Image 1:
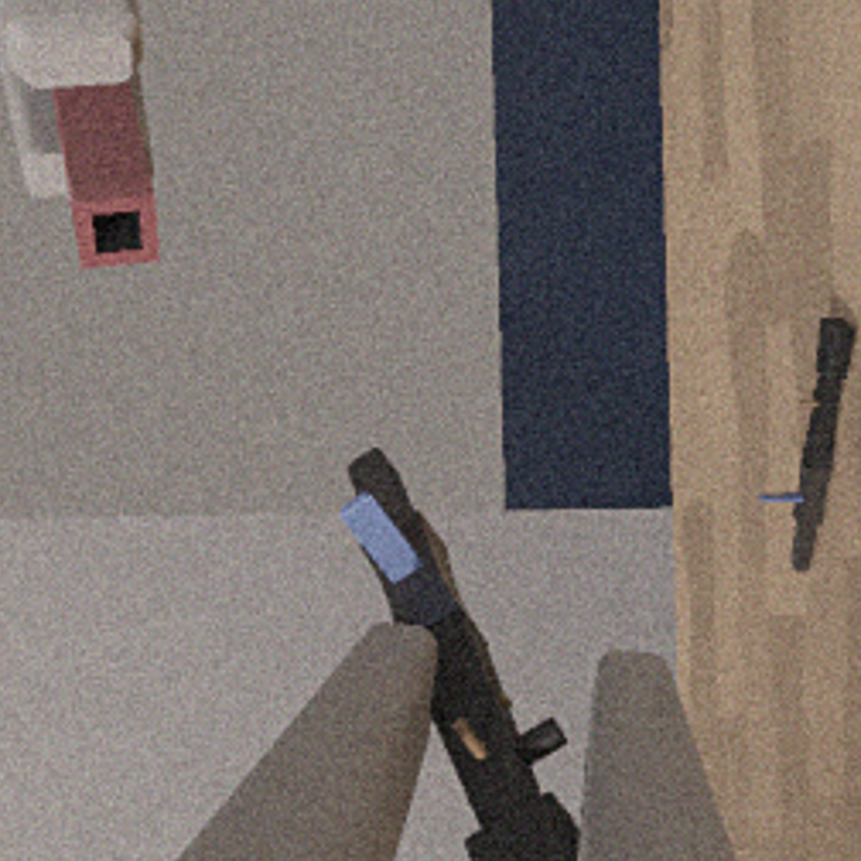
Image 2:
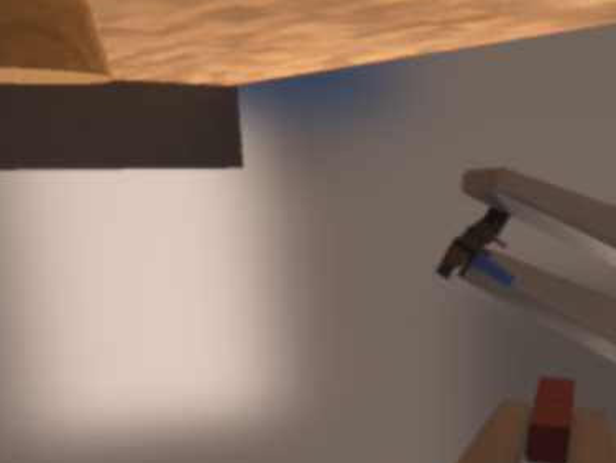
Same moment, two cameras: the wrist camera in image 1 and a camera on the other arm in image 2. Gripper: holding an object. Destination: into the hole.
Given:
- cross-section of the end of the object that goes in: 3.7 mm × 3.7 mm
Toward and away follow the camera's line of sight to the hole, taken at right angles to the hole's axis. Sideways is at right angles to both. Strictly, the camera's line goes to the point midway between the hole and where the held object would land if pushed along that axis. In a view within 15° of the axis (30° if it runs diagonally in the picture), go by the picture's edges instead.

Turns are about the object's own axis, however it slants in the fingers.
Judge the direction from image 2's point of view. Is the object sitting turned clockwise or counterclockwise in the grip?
clockwise

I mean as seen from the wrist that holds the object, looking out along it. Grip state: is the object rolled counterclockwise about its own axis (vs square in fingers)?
yes

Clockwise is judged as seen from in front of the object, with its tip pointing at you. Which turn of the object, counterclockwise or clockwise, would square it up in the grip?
counterclockwise
